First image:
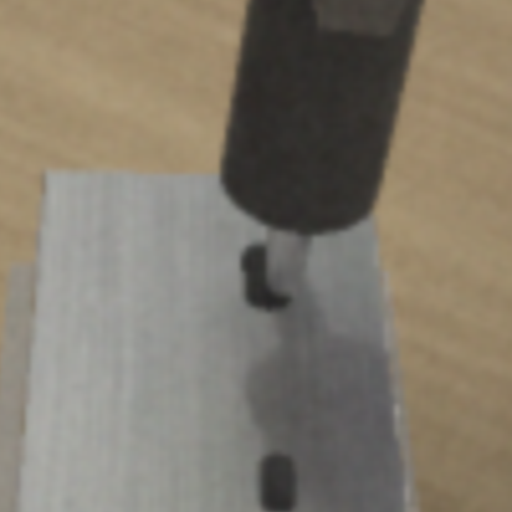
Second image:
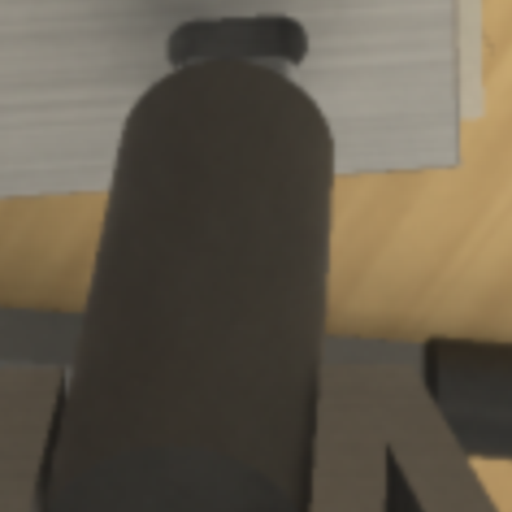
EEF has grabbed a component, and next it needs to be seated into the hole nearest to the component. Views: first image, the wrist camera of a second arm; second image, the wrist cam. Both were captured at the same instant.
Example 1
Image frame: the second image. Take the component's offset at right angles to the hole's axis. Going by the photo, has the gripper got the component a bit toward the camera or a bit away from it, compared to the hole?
A bit away from the camera, 1.3 mm.

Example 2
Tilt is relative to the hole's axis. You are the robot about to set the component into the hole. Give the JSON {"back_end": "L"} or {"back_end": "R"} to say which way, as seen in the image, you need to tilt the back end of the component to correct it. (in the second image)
{"back_end": "R"}

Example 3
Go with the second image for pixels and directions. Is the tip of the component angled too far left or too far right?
Too far right

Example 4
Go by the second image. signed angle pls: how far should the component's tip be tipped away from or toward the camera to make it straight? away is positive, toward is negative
+4°
